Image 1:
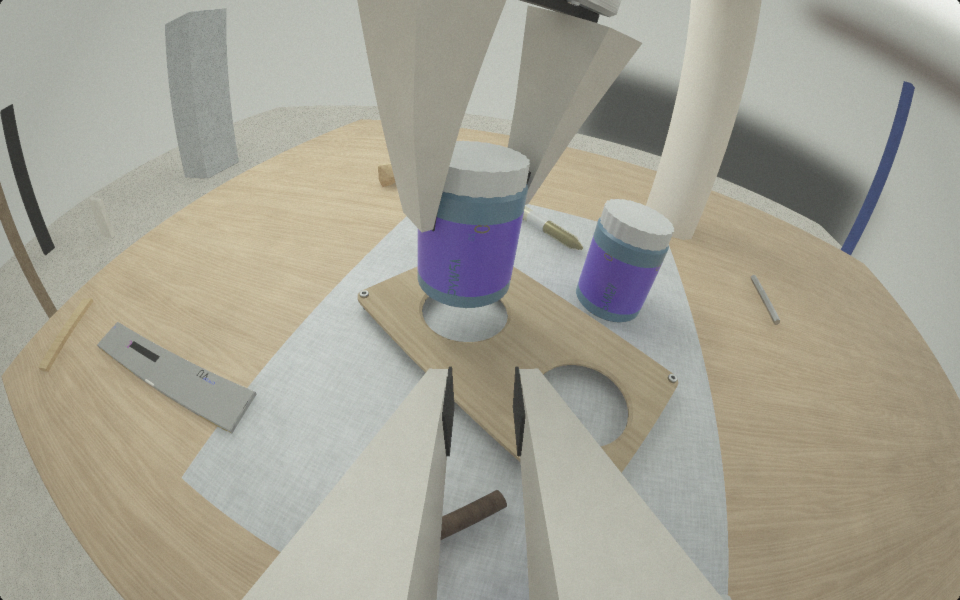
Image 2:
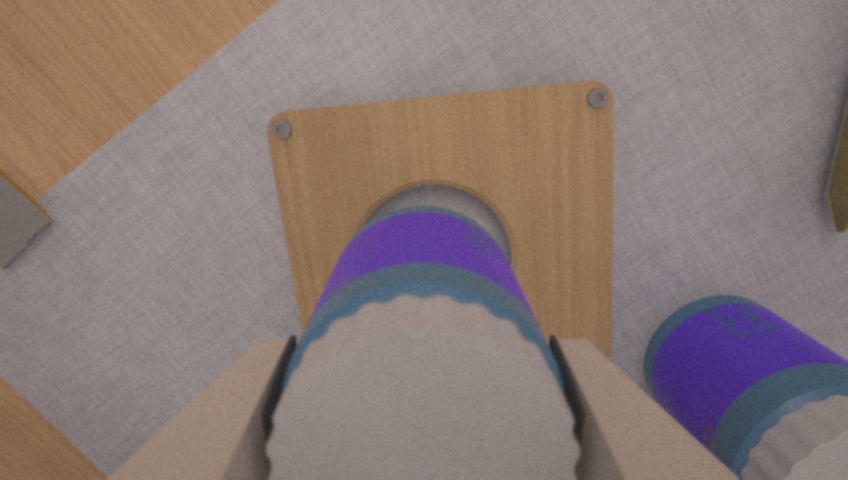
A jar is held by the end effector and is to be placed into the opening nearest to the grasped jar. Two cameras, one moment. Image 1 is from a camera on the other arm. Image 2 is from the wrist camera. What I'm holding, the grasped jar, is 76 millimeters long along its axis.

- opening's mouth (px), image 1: (465, 308)
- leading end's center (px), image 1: (463, 279)
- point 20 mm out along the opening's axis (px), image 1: (467, 284)
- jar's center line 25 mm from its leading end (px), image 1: (467, 243)
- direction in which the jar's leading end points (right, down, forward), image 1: [-0.10, 0.76, 0.64]
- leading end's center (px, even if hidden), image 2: (422, 290)
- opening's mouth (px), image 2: (433, 263)
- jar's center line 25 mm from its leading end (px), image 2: (422, 327)
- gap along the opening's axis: 25 mm
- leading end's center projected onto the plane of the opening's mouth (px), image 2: (422, 263)
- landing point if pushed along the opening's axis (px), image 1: (460, 311)
